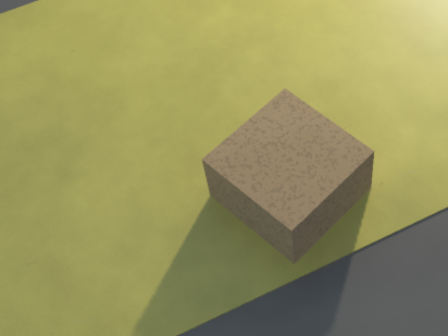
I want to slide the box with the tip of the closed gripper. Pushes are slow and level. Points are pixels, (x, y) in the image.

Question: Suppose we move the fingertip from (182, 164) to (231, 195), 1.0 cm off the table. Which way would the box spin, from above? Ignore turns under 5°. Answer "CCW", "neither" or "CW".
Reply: CCW

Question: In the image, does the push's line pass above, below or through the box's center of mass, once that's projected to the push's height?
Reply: Below it

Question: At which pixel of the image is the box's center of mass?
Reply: (289, 174)

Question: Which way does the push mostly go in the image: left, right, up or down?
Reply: right
